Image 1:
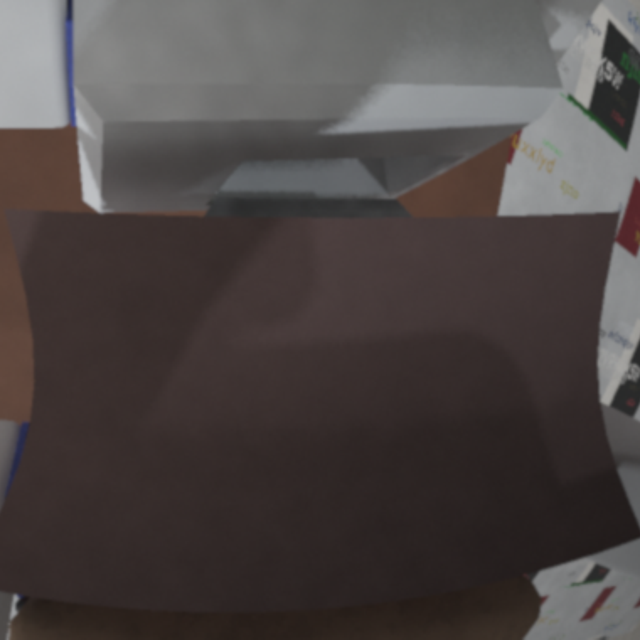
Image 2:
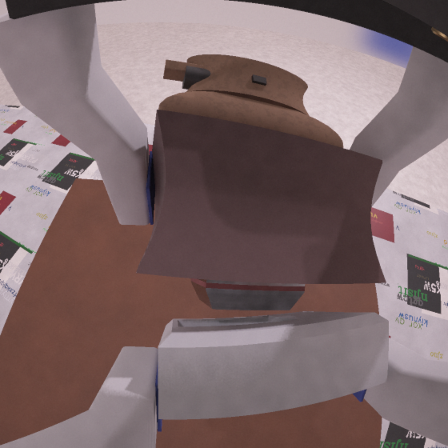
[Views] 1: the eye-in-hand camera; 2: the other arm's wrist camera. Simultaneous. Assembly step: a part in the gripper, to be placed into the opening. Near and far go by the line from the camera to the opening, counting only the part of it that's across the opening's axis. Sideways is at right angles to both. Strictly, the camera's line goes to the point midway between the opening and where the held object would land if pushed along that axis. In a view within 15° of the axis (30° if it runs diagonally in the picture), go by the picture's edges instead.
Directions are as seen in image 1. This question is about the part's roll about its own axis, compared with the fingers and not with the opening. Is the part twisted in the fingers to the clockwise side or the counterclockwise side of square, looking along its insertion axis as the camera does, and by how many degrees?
the counterclockwise side, 7 degrees
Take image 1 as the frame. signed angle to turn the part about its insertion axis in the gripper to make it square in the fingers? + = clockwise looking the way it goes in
+7°
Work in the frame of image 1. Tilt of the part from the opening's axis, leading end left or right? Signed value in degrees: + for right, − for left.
2
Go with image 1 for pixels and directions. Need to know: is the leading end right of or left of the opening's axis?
left
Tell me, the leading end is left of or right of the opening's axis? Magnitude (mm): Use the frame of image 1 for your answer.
4.8 mm left
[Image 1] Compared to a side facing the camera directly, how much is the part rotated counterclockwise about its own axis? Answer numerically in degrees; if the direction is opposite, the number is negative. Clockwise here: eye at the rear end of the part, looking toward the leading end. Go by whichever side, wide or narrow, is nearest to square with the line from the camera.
-12
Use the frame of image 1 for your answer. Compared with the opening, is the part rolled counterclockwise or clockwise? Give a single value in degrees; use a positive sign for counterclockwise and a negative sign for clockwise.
7
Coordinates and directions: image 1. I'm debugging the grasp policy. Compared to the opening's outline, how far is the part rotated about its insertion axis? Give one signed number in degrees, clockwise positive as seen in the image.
-7°
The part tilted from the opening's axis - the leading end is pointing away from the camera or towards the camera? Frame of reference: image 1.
away
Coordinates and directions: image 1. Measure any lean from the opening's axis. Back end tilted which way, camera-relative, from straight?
Toward the camera.
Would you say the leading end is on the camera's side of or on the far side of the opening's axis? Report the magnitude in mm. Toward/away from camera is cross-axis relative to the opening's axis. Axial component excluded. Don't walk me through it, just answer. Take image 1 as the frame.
1.6 mm to the far side
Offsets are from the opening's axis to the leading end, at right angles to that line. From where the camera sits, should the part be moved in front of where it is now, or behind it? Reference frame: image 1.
in front
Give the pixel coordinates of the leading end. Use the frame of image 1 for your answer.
(296, 221)
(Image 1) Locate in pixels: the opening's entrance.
(330, 182)
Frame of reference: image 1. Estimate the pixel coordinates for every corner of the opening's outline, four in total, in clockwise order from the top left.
(245, 162), (464, 155), (388, 196), (209, 204)
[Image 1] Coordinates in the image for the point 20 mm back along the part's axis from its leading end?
(298, 385)
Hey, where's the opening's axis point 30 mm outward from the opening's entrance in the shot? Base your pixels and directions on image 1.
(347, 431)
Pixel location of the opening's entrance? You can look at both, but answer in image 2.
(231, 321)
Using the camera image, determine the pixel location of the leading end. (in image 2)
(242, 305)
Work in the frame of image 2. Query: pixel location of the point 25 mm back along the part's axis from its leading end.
(249, 215)
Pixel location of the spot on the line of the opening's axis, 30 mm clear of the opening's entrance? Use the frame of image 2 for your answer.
(227, 210)
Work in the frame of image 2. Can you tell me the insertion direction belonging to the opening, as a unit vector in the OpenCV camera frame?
[0.00, 0.95, -0.32]
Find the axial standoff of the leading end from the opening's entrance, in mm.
3.9
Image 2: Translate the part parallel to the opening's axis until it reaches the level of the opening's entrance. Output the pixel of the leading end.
(242, 319)
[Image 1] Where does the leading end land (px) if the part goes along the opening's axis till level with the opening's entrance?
(293, 190)
